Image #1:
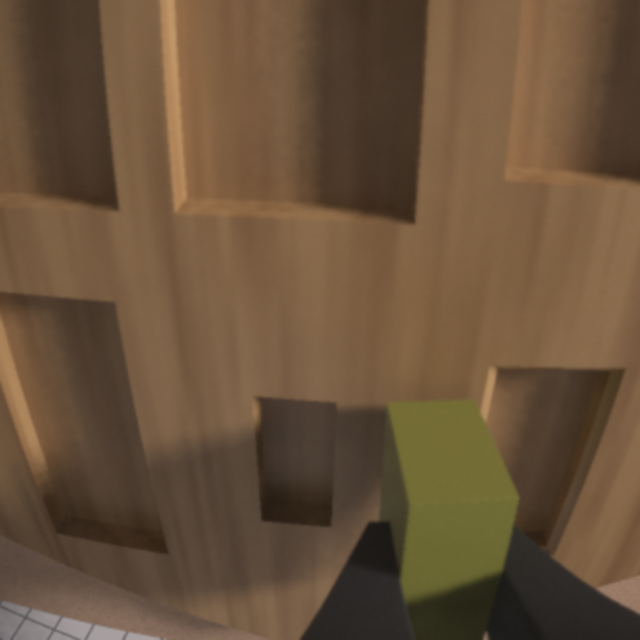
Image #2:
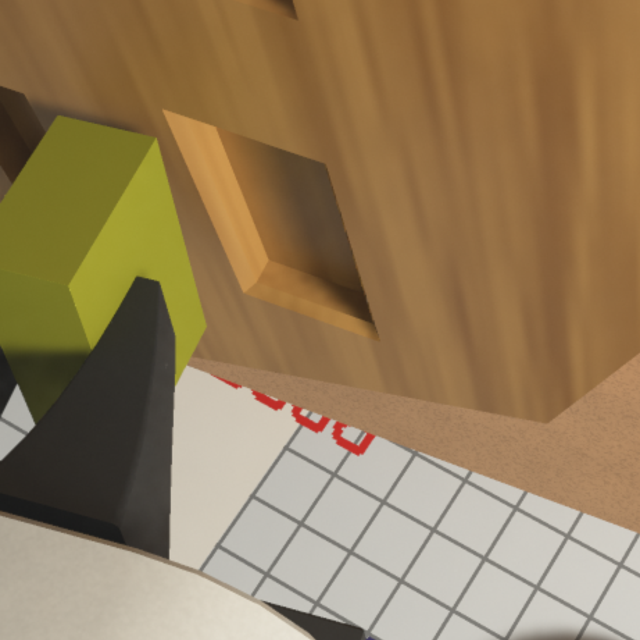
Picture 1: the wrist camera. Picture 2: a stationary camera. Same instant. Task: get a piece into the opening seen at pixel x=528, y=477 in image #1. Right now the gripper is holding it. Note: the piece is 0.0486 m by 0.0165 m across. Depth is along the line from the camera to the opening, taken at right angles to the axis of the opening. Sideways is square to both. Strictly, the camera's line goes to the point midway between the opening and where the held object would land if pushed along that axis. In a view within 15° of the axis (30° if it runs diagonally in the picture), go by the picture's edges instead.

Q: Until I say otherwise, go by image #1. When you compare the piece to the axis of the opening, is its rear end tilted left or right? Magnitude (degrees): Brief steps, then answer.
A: Leading end at (420, 502)
20 mm back along its center line: (436, 571)
If it were straight, that would be at (422, 583)
The difference has a component of 16.2 px right
At about 5.58 px/mm, that's 16.2 / 5.58 = 2.9 mm
Its rear end leans asin(2.9 / 20) = 8° that way, so its leading end points left
Answer: 8° right
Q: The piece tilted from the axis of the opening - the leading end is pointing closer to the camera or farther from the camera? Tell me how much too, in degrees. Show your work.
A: Leading end at (420, 502)
20 mm back along its center line: (436, 571)
If it were straight, that would be at (422, 583)
The difference has a component of 8.6 px closer to the camera
At about 3.0 px/mm, that's 8.6 / 3.0 = 2.9 mm
Its rear end leans asin(2.9 / 20) = 8° that way, so its leading end points farther from the camera
Answer: 8° farther
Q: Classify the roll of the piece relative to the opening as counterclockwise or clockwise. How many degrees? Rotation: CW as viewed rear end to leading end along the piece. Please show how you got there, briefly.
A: Across its leading end, its midline runs from (379, 503) to (460, 500)
Matched to the opening, that would run from (380, 503) to (460, 500)
So it's rolled about 1° counterclockwise
Answer: 1° counterclockwise
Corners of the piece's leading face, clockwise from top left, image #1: (387, 402), (474, 399), (446, 580), (373, 584)
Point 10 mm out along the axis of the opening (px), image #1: (535, 512)
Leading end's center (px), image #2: (137, 227)
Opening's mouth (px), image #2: (280, 235)
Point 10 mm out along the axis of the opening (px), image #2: (252, 286)
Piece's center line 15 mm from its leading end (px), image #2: (96, 297)
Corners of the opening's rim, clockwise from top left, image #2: (176, 120), (315, 166), (368, 333), (251, 291)
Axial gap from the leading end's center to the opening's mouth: 6.6 mm
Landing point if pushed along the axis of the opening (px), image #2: (156, 194)
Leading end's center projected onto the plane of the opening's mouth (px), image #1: (419, 479)
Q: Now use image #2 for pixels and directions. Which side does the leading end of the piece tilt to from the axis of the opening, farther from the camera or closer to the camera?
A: Farther
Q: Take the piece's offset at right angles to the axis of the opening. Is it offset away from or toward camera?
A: Away
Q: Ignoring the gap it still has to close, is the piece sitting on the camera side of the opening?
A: No
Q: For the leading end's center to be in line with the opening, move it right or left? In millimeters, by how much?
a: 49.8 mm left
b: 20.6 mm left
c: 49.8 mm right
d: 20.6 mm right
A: d
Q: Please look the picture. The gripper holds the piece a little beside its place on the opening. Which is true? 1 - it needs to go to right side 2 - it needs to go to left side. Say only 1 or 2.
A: 1
